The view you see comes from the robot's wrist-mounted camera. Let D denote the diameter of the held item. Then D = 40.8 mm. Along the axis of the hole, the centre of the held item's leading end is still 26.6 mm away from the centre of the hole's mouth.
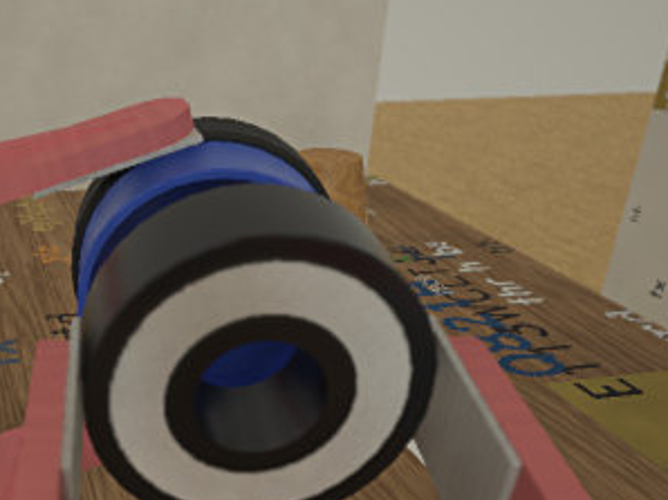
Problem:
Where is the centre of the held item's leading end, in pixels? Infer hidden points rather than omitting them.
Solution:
(239,337)
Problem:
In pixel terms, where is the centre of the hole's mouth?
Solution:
(216,306)
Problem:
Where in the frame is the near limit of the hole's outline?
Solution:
(183,184)
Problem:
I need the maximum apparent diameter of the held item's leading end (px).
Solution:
325 px
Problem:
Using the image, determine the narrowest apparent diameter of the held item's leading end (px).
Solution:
270 px
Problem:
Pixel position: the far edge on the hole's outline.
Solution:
(244,412)
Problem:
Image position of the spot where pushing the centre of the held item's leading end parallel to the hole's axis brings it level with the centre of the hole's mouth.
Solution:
(217,258)
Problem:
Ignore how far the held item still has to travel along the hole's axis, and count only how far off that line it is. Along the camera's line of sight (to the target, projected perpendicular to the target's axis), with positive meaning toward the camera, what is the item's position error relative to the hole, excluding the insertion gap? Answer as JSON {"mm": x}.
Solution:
{"mm": 7.9}
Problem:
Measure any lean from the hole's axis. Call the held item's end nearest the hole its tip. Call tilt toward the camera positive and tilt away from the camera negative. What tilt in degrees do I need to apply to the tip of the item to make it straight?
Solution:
-5°
